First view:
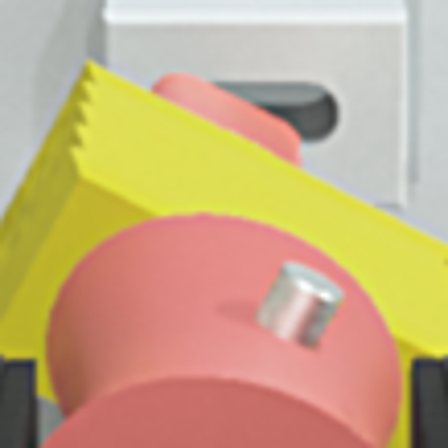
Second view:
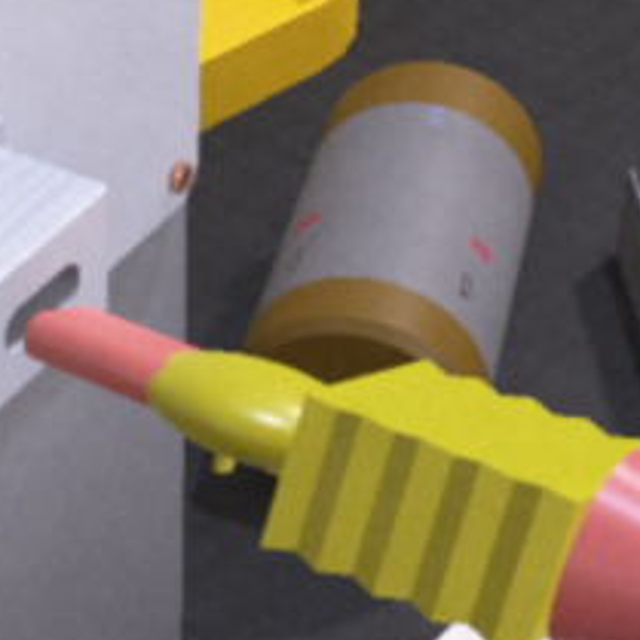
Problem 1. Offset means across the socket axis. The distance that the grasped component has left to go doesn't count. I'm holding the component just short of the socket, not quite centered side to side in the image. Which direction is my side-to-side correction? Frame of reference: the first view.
Rightward.
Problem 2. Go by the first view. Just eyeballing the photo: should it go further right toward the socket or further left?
It should go further right.
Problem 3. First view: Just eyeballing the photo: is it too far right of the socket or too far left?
It's too far left.
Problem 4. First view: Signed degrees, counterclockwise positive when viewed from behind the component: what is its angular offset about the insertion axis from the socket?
-28.1
